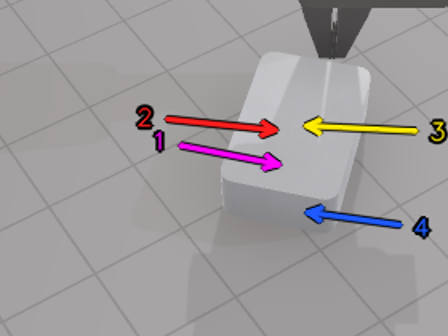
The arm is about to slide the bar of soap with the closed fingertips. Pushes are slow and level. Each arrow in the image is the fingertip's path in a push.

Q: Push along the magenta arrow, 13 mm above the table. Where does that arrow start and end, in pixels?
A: From (181, 145) to (278, 164)

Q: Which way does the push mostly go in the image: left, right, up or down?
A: right

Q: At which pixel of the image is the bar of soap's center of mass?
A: (297, 139)

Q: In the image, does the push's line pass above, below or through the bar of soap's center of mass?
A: Below it

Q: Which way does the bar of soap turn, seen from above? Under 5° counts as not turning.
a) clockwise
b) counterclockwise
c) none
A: b
